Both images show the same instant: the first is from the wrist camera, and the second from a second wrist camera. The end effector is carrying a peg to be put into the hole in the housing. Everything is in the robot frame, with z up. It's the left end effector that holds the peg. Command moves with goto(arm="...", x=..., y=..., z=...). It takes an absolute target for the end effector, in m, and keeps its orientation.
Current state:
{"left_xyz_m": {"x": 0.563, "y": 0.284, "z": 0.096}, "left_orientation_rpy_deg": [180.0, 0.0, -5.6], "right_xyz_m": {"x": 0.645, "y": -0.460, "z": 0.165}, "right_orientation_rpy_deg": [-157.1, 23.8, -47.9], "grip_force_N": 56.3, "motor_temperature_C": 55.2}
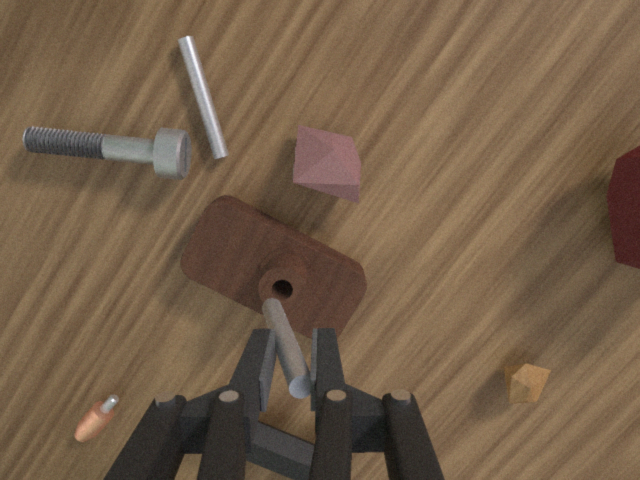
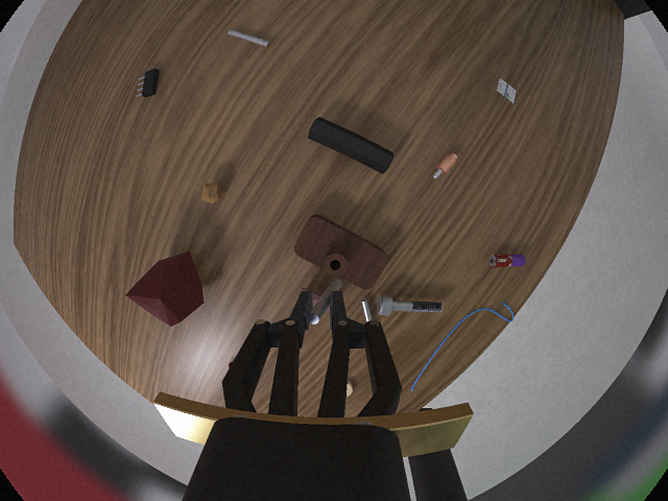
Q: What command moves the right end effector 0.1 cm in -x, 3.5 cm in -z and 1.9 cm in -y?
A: goto(arm="right", x=0.644, y=-0.479, z=0.130)
